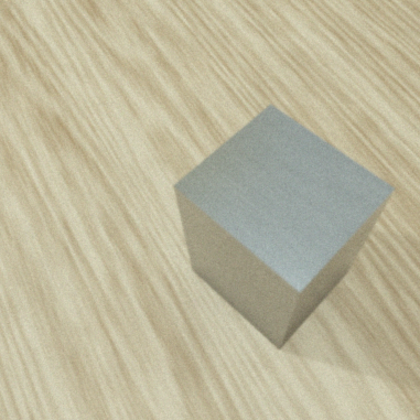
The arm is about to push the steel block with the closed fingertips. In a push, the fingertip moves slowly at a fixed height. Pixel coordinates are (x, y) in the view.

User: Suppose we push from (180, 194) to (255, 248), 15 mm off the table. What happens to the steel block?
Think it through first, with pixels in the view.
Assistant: In the view, it goes mostly right.
The center of mass is at (275, 237). Projected to the push's height, it's at (271, 258).
The push's line passes through the center of mass.
Pushing right, through the center of mass, slides it with almost no turn.
Answer: It slides along with almost no turn.
